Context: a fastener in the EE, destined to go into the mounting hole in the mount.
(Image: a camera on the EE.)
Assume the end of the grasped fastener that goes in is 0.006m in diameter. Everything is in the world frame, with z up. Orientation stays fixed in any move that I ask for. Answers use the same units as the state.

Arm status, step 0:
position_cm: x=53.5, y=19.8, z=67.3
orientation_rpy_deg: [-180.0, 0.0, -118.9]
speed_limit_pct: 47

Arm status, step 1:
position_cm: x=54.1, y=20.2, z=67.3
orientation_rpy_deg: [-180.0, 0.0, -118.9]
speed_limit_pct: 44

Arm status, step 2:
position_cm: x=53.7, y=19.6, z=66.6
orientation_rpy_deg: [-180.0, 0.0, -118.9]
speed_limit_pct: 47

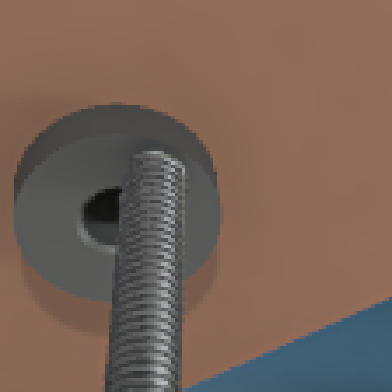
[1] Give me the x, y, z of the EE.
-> x=53.7, y=19.6, z=66.6

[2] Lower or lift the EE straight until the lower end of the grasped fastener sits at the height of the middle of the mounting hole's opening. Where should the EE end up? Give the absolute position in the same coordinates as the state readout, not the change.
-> x=53.7, y=19.6, z=66.6
